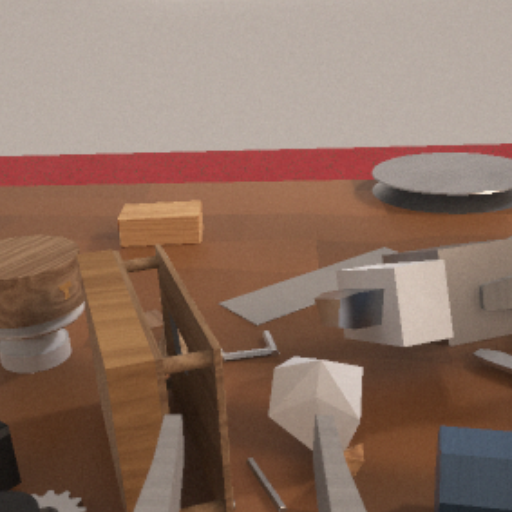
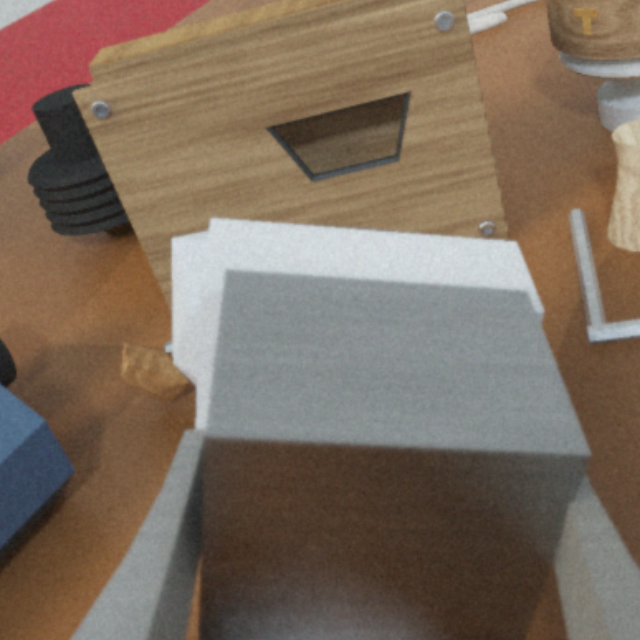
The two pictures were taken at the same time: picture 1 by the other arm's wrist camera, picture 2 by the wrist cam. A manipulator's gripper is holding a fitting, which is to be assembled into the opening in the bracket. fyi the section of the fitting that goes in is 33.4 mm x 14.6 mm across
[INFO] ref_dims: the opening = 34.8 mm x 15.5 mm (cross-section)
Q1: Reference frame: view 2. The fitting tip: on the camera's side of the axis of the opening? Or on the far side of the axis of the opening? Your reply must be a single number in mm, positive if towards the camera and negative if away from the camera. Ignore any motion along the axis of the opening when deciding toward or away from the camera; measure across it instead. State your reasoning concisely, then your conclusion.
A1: View 2: tip at [351, 253], opening at [346, 141]
View 1: tip at [328, 312], opening at [185, 344]
Let g be the gap along the axis, d the offset away from view 2's camera, and s the offset to the right in view 2
s ≈ 1.2 mm
In view 2 it looks 21.7 mm out along the axis: 0.39 g + 0.92 d - 0.01 s = 21.7
In view 1 it looks 59.3 mm out along the axis: 0.99 g - 0.03 d - 0.15 s = 59.3
Solving: g = 60.0 mm, d = -1.8 mm
Final answer: 1.8
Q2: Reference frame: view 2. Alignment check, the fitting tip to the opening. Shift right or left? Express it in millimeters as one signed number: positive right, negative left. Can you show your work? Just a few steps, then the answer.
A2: Tip at [351, 253], opening at [346, 141]
Gap along the axis ≈ 60.1 mm
Pushed straight in, it lands at [351, 134]
Its miss has a component of 4.7 px right
Scale that way ≈ 3.94 px/mm
Offset = 4.7 / 3.94 = 1.2 mm
Final answer: -1.2
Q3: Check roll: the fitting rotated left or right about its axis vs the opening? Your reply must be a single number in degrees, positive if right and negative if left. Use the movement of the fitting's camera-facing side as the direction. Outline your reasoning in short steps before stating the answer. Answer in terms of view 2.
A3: Across its tip, its midline runs from [287, 248] to [414, 258]
Matched to the opening, that would run from [289, 268] to [414, 237]
So it's rolled about 21° right
Final answer: 21
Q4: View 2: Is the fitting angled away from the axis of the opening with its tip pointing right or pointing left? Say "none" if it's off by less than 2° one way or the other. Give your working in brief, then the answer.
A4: Tip at [351, 253]
50 mm back along its center line: [368, 422]
If it were straight, that would be at [351, 419]
The difference has a component of 16.5 px right
At about 6.61 px/mm, that's 16.5 / 6.61 = 2.5 mm
Its tail end leans asin(2.5 / 50) = 3° that way, so its tip points left
Final answer: Left
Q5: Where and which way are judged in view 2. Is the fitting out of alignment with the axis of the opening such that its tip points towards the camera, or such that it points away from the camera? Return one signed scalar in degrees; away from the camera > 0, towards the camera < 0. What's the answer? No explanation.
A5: -1
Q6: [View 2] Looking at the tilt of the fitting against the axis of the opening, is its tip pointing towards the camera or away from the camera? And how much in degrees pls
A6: Towards, 1°
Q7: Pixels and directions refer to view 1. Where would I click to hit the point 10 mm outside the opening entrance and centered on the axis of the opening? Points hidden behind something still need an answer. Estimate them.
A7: [210, 339]
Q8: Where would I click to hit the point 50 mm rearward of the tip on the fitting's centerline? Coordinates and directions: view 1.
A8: [435, 294]
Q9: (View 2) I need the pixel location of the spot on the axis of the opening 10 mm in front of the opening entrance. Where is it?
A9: [346, 157]
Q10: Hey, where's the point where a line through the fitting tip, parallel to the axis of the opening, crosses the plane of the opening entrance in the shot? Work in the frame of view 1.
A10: [184, 338]
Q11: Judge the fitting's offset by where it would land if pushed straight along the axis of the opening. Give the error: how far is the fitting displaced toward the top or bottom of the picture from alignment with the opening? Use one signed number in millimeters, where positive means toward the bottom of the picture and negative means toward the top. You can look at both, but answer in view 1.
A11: -2.1 mm
